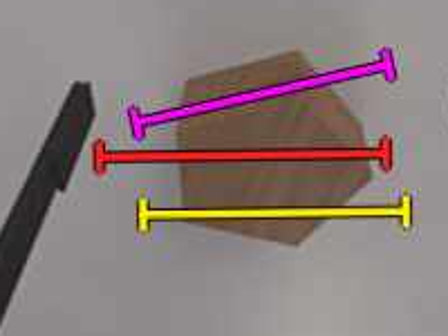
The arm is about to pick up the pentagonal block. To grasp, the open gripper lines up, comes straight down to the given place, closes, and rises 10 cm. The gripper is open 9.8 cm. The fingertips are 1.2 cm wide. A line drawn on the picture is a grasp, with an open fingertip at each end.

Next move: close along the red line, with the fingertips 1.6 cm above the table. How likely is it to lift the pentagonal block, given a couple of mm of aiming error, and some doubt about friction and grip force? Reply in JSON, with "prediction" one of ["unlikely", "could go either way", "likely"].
{"prediction": "likely"}
